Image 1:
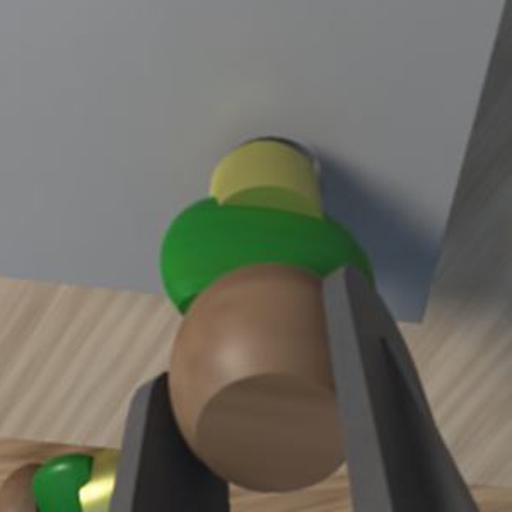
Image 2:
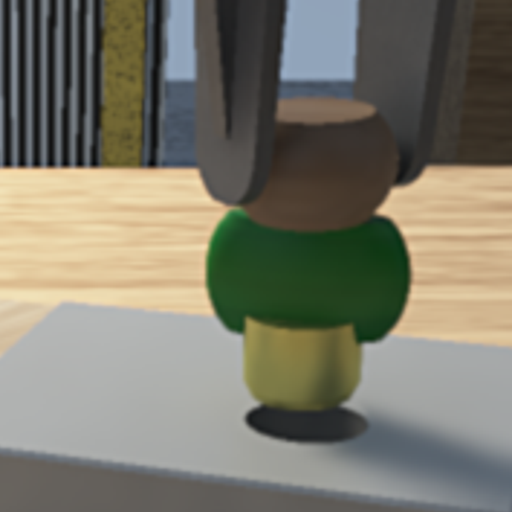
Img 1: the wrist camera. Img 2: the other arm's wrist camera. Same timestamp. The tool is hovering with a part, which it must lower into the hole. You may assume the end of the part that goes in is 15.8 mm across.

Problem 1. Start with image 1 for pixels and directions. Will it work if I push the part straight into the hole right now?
Not yet. Shift the part 0.08 cm right and 0.30 cm to the far side. Then guide it straight in.
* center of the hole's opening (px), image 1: (270, 184)
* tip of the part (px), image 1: (264, 180)
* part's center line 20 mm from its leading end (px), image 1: (268, 291)
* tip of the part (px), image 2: (300, 392)
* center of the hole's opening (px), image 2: (306, 421)
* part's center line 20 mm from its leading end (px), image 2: (307, 244)
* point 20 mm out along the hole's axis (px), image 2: (318, 273)
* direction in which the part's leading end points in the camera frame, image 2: [0.03, 0.87, 0.49]
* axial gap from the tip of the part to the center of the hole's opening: 0.30 cm
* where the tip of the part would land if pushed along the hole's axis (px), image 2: (299, 413)
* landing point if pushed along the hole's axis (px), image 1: (263, 168)
